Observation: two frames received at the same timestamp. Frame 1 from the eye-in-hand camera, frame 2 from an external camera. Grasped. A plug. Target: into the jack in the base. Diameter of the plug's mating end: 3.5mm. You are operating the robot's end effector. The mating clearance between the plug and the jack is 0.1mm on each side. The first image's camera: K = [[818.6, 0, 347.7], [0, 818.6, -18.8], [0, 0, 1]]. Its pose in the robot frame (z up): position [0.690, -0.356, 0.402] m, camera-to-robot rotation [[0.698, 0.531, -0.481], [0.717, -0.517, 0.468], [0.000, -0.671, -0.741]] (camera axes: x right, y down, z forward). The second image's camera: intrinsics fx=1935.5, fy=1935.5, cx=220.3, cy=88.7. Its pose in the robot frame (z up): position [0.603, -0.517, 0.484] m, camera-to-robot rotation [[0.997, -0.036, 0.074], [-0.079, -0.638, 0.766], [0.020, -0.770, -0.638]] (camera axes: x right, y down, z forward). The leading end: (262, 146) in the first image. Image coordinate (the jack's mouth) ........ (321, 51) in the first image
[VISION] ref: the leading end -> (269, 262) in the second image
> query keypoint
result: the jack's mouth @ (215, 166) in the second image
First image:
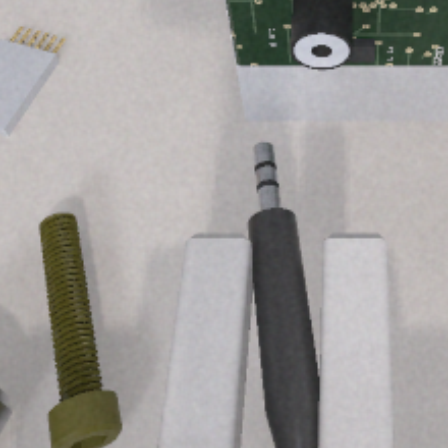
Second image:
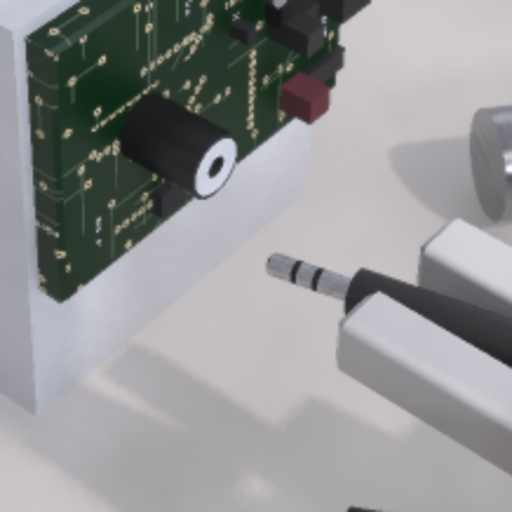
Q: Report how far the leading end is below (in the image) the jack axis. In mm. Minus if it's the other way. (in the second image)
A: 8

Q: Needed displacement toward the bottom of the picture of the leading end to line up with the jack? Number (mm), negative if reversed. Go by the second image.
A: -8

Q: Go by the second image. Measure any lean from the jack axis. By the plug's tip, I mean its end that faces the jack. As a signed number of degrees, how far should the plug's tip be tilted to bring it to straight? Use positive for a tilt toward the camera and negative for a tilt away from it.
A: -3°

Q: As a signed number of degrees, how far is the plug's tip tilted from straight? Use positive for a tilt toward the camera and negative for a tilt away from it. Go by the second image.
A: +3°

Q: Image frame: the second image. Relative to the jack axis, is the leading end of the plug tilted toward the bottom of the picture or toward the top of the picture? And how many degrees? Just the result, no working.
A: down, 11 degrees

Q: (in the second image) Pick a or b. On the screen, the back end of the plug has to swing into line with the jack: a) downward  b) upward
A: a

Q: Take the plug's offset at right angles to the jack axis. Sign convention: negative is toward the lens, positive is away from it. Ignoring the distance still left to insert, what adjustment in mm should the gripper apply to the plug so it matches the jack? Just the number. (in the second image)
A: 5
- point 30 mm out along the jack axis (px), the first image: (317, 208)
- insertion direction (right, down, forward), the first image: [0.00, -0.74, 0.67]
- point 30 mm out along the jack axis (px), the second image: (374, 257)
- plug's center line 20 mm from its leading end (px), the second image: (393, 305)
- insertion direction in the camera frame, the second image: [-0.77, -0.42, 0.48]
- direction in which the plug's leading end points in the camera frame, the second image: [-0.87, -0.27, 0.42]
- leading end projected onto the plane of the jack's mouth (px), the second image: (176, 207)
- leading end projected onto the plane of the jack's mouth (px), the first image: (269, 57)

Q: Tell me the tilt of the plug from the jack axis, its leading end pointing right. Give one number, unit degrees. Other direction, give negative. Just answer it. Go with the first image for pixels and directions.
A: -10

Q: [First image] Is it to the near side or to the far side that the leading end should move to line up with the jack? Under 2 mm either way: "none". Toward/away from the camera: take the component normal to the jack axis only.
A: near side

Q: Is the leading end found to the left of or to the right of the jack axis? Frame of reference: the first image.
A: left

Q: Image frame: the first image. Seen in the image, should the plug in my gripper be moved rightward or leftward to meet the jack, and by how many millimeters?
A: Rightward, 9 mm
